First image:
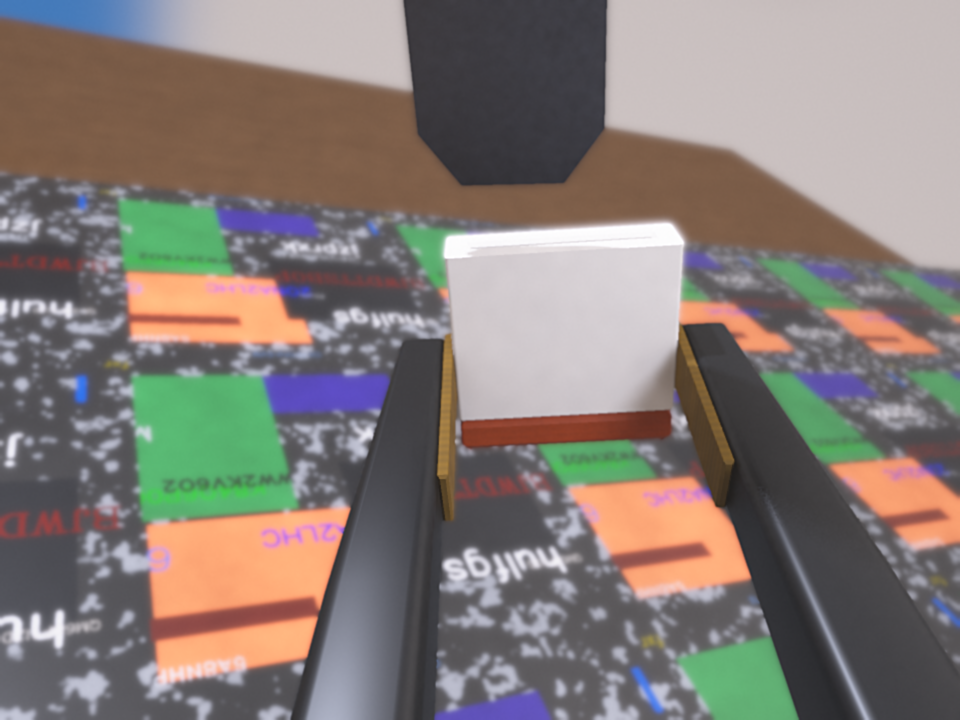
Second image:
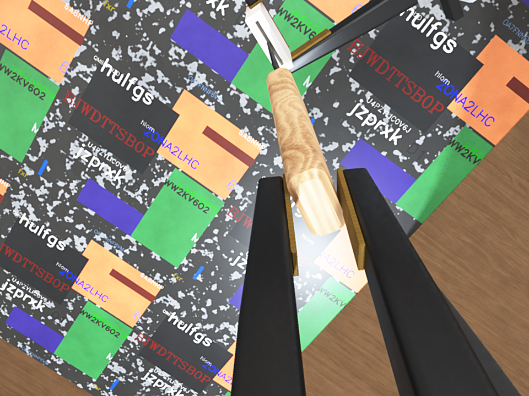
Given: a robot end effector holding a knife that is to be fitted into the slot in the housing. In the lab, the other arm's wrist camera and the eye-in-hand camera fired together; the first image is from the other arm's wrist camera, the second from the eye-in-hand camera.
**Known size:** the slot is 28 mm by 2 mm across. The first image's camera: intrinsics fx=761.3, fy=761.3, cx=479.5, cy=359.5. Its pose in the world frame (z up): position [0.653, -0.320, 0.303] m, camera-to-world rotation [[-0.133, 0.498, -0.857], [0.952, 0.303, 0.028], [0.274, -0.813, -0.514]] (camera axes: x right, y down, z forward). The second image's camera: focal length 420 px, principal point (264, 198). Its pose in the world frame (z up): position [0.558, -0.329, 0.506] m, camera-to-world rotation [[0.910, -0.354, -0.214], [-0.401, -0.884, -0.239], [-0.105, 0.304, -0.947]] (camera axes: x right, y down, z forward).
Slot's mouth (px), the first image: (560, 240)
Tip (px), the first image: (512, 184)
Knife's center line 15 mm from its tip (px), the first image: (507, 79)
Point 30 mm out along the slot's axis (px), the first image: (557, 28)
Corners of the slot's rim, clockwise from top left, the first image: (470, 243), (651, 232), (653, 236), (470, 247)
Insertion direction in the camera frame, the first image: [0.06, 0.88, 0.47]
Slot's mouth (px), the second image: (270, 44)
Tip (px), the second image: (276, 60)
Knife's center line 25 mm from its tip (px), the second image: (280, 76)
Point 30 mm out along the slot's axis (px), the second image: (271, 62)
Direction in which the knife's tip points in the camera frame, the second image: [-0.06, -0.57, 0.82]
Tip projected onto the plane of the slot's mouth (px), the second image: (275, 55)
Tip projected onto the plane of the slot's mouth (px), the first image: (515, 242)
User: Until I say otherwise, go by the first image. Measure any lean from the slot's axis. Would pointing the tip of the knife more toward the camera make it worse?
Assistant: No
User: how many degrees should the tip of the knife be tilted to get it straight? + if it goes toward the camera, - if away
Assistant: +3°
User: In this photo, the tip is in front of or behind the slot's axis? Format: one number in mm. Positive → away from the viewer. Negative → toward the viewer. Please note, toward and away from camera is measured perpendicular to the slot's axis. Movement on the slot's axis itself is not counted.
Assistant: 0.1
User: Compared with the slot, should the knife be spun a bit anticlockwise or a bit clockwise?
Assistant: anticlockwise
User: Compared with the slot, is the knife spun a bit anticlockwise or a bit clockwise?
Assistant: clockwise
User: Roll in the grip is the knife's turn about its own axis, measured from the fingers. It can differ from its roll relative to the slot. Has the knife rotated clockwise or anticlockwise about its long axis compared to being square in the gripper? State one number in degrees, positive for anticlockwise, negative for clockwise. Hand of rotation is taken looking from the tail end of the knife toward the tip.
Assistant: 19
